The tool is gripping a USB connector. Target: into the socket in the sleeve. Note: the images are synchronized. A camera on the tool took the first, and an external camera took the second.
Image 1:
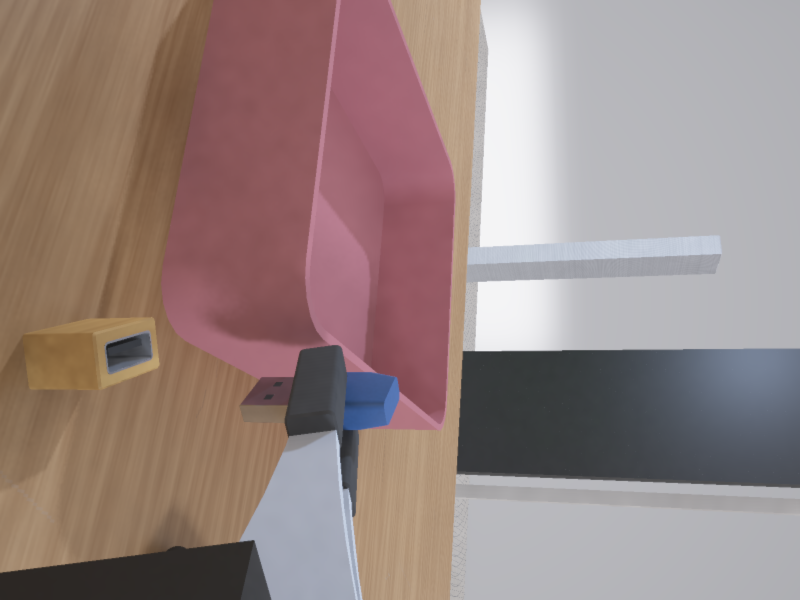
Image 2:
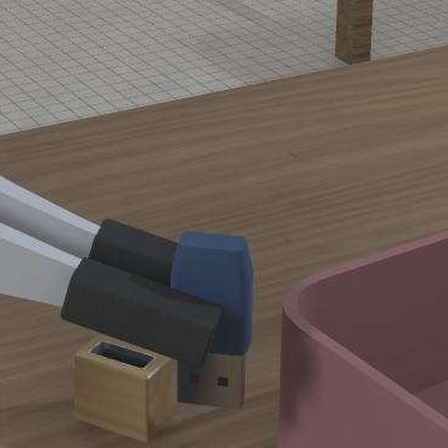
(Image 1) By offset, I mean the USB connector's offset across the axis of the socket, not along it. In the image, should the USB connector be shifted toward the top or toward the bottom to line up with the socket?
Toward the top
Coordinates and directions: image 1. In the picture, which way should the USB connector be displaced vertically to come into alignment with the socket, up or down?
Up
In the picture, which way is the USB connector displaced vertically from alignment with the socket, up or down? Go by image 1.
Down
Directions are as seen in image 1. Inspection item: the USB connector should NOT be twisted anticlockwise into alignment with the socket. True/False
True
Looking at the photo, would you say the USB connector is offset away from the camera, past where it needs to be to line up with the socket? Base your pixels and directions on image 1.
Yes
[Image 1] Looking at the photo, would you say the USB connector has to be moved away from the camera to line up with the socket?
No
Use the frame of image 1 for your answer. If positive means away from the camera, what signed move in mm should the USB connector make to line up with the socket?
-32.6 mm
